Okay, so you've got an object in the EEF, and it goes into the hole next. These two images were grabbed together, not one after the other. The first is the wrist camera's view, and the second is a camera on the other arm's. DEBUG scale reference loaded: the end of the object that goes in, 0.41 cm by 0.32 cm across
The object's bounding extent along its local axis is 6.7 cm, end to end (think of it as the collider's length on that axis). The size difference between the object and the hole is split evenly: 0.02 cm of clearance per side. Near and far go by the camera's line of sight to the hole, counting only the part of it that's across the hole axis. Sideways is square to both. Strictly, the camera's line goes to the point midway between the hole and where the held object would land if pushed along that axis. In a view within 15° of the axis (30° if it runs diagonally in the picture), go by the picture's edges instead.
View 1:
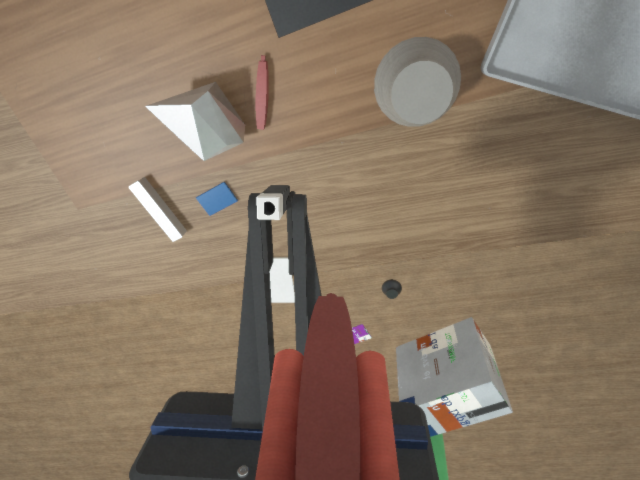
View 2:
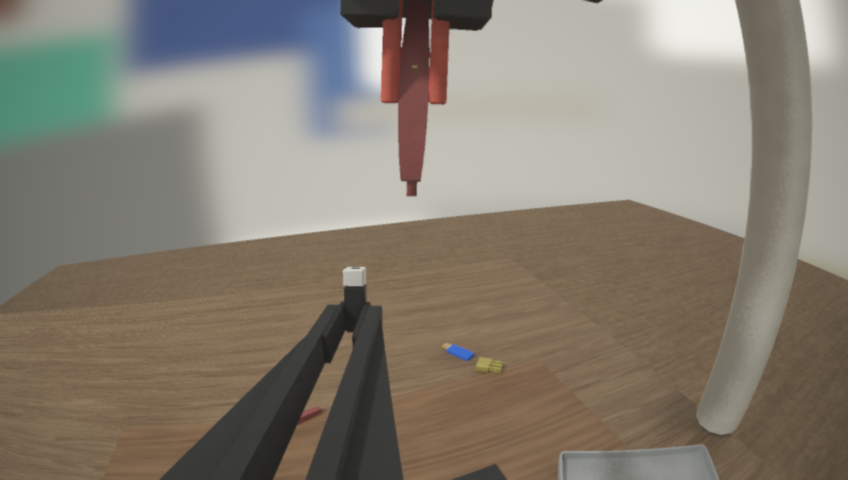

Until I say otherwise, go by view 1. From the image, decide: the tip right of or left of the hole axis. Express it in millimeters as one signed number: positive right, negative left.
+26.4
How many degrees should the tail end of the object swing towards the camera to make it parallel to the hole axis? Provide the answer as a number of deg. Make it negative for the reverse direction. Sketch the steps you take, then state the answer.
If it were straight, the object would be seen about 26° from end-on
It's seen about 25° from end-on
Its tail end leans 26 - 25 = 1° closer to the camera, so its tip points farther from the camera
So: -1
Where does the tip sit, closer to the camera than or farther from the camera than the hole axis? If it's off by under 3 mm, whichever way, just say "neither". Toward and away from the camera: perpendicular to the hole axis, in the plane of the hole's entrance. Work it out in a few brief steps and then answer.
View 1: tip at (330, 300), hole at (268, 208)
View 2: tip at (410, 196), hole at (354, 268)
Let g be the gap along the axis, d the offset away from view 1's camera, and s the offset to the right in view 1
s ≈ 26.4 mm
In view 1 it looks 7.2 mm out along the axis: 0.29 g + 0.89 d - 0.34 s = 7.2
In view 2 it looks 22.0 mm out along the axis: 0.99 g - 0.12 d - 0.07 s = 22.0
Solving: g = 25.3 mm, d = 9.9 mm
So: Farther
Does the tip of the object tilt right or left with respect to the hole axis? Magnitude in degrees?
2° left
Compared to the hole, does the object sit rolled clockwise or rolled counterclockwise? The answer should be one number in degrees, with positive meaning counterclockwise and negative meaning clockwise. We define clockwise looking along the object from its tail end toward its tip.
0
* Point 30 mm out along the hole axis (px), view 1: (244, 235)
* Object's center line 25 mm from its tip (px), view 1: (329, 352)
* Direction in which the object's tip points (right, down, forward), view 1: [0.02, -0.28, 0.96]
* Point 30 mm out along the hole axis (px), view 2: (354, 186)
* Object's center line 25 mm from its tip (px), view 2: (413, 118)
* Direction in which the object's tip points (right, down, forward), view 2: [-0.03, 1.00, 0.06]
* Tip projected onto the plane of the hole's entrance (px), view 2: (410, 277)
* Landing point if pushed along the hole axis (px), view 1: (334, 265)
